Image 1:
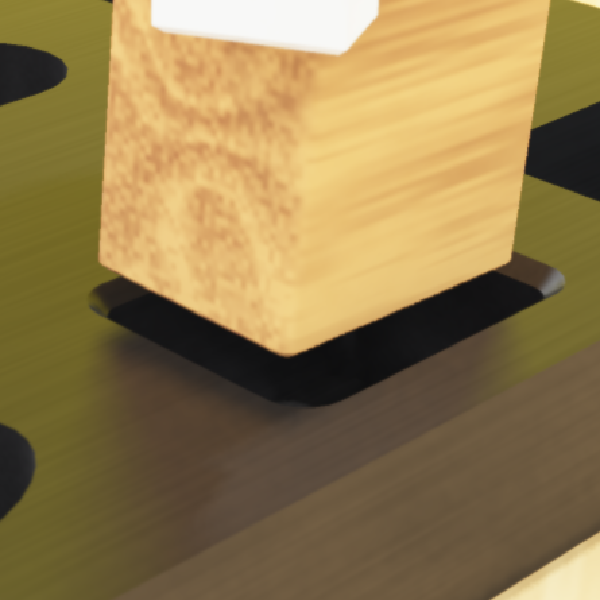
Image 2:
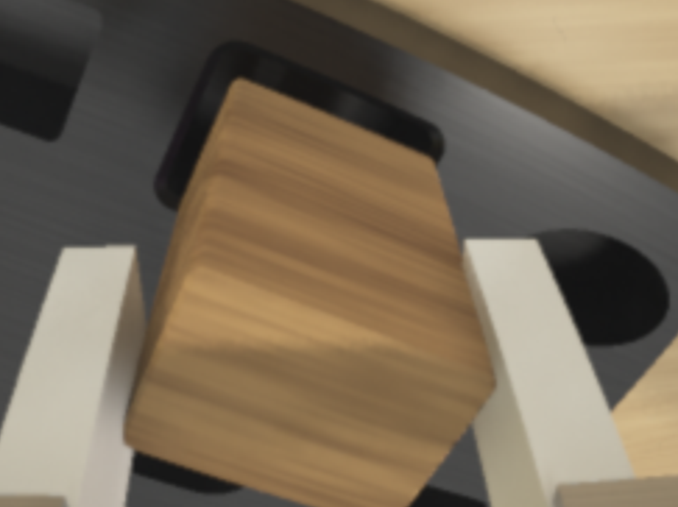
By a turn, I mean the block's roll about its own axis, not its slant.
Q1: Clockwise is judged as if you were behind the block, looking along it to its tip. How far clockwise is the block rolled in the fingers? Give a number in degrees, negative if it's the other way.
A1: 24
